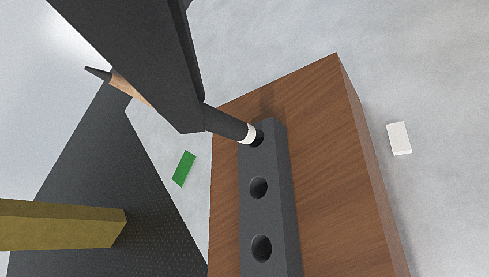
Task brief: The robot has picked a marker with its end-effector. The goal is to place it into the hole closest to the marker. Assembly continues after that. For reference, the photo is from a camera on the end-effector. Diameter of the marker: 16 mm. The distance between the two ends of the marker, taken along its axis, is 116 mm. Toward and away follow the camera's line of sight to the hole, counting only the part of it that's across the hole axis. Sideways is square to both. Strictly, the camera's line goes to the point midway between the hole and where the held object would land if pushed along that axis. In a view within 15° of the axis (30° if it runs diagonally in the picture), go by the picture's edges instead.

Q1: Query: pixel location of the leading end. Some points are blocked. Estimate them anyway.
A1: [248, 134]

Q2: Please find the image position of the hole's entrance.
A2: [255, 137]

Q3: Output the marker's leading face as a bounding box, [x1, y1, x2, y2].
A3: [241, 126, 255, 143]

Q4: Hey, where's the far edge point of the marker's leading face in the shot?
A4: [242, 131]

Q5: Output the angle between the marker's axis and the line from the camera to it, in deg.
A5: 38°

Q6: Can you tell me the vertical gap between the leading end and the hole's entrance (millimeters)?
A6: 8.9 mm

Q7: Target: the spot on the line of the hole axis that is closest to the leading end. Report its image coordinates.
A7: [249, 134]

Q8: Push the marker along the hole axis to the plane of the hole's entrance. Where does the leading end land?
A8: [254, 138]

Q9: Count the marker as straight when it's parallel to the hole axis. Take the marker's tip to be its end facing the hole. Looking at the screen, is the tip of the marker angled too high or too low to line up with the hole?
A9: Too high

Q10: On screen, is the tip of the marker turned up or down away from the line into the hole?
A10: up

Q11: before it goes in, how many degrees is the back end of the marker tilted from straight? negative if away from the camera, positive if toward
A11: +4°

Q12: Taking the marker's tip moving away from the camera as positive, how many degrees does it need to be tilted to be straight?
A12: -4°

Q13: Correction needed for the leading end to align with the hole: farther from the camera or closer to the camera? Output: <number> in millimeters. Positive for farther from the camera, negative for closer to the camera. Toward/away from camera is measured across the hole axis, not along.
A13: -0.2
